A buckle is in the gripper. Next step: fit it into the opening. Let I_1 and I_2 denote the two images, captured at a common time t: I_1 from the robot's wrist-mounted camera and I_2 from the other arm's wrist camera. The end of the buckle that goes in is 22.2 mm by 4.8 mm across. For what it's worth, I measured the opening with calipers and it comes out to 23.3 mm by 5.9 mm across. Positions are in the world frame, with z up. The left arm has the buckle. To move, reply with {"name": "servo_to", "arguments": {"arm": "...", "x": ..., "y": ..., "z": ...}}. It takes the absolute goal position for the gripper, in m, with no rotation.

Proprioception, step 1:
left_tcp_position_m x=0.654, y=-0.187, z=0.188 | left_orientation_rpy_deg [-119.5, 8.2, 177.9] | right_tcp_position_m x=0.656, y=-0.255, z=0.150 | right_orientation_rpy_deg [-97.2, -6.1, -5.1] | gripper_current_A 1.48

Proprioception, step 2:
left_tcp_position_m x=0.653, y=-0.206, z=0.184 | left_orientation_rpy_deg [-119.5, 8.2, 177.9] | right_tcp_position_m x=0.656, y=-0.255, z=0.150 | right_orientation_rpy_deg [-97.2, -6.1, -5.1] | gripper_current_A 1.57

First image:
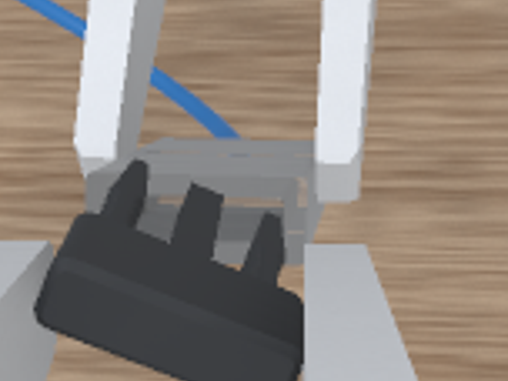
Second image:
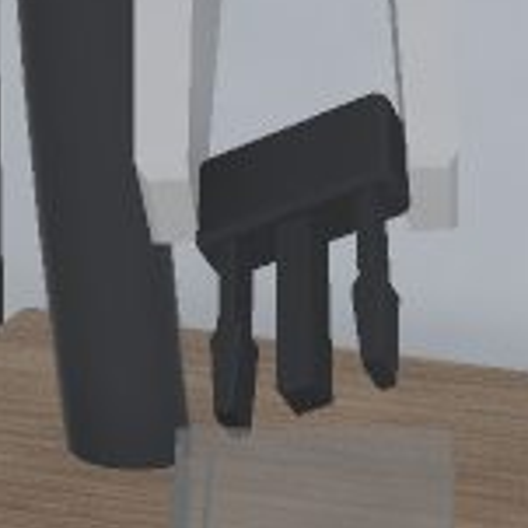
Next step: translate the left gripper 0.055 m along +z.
{"name": "servo_to", "arguments": {"arm": "left", "x": 0.653, "y": -0.206, "z": 0.239}}

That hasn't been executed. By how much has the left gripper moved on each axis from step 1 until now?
x=-0.001, y=-0.019, z=-0.004

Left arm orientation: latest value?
[-119.5, 8.2, 177.9]
